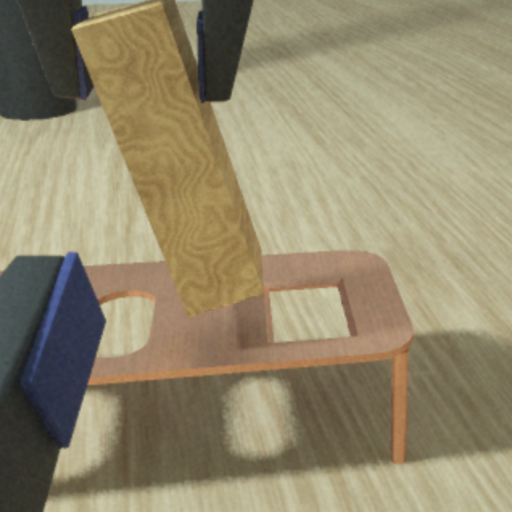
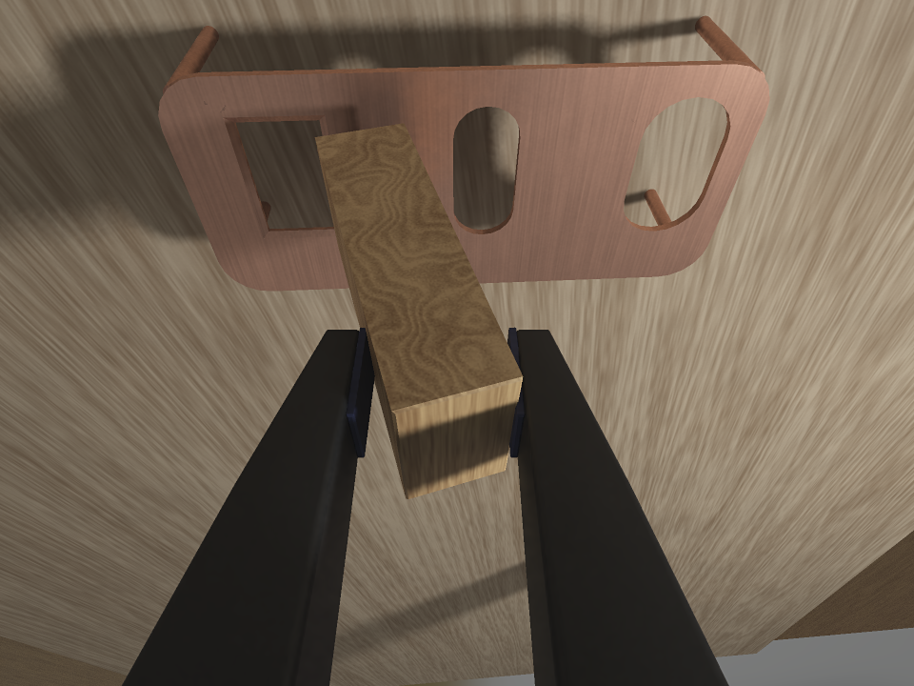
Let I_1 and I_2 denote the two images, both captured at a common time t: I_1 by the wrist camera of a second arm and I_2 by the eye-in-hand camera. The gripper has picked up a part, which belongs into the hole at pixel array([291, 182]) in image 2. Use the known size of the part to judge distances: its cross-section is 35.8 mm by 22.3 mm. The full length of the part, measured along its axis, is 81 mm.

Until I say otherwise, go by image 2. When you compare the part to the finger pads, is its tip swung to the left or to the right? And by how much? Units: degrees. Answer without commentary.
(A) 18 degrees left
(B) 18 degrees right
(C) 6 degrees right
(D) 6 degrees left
A
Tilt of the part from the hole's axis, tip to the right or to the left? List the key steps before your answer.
Tip at x=368, y=189
50 mm back along its center line: x=415, y=324
If it were straight, that would be at x=356, y=323
The difference has a component of 58.8 px to the right
At about 4.62 px/mm, that's 58.8 / 4.62 = 12.7 mm
Its back end leans asin(12.7 / 50) = 15° that way, so its tip points to the left
Answer: Left
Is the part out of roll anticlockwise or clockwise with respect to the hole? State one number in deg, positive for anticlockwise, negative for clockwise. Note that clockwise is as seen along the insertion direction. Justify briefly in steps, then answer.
Across its tip, its midline runs from x=329, y=196 to x=406, y=182
Matched to the hole, that would run from x=329, y=196 to x=406, y=182
So it's rolled about 0°
Answer: 0
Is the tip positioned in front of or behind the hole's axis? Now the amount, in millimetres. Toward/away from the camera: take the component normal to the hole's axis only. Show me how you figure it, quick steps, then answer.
Image 2: tip at x=368, y=189, hole at x=291, y=182
Image 1: tip at x=227, y=281, hole at x=307, y=307
Let g be the gap along the axis, d the offset away from image 2's camera, and s the offset to the right in image 2
s ≈ 21.0 mm
In image 2 it looks -4.7 mm out along the axis: 0.57 g + 0.82 d - 0.09 s = -4.7
In image 1 it looks 8.9 mm out along the axis: 0.88 g + 0.45 d + 0.12 s = 8.9
Solving: g = 14.0 mm, d = -13.1 mm
Answer: In front, 13.1 mm
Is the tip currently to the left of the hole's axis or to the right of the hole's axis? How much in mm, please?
Right, 21.0 mm
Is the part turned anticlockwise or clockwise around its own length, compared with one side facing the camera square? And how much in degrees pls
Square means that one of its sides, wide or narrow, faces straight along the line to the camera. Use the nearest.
Clockwise, 9 degrees
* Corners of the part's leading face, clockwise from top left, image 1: x=195, y=270, x=260, y=251, x=263, y=294, x=189, y=316
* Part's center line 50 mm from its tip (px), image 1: x=167, y=122
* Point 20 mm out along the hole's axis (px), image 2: x=280, y=224
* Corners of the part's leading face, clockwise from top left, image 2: x=316, y=137, x=401, y=124, x=409, y=231, x=339, y=245
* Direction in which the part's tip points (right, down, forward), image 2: [-0.30, -0.76, 0.58]
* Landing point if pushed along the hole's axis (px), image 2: x=370, y=161
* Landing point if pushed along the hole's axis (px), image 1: x=230, y=322
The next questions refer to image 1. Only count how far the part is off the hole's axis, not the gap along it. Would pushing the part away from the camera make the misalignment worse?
No
